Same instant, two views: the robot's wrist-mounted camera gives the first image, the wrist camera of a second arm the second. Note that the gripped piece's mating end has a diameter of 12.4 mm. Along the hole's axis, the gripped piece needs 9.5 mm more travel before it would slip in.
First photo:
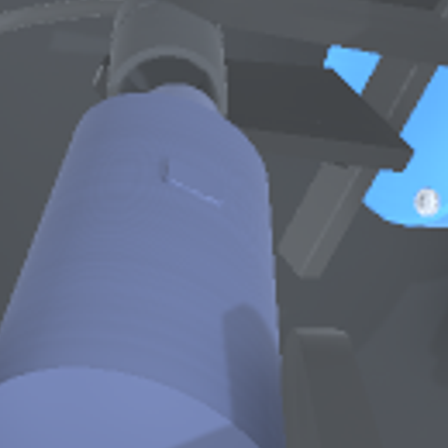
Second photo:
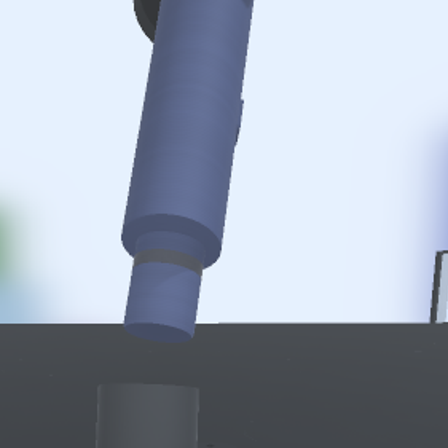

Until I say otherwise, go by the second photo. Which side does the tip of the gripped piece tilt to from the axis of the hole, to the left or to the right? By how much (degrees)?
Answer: 6.3° left
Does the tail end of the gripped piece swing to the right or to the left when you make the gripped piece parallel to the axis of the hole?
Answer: Left
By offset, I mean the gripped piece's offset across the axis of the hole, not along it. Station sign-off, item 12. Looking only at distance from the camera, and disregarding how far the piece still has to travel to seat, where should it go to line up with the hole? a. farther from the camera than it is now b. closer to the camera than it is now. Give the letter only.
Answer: a
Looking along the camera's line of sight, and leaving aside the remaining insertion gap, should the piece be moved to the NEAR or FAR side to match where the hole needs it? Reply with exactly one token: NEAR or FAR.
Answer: FAR
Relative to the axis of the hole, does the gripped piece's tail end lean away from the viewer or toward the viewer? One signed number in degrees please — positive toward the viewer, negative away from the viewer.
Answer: -6.0
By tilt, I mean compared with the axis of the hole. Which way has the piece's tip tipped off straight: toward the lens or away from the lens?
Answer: Toward the lens, by 6.0°.
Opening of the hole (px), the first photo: (167, 102)
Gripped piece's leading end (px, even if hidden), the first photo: (176, 126)
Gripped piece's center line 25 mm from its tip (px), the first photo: (166, 194)
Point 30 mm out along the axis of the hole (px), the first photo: (166, 209)
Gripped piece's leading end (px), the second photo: (158, 333)
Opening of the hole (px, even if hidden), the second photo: (148, 387)
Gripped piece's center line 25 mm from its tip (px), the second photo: (177, 202)
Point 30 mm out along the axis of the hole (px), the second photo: (154, 220)
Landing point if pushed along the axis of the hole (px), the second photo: (156, 387)
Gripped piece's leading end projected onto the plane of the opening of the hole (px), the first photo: (175, 96)
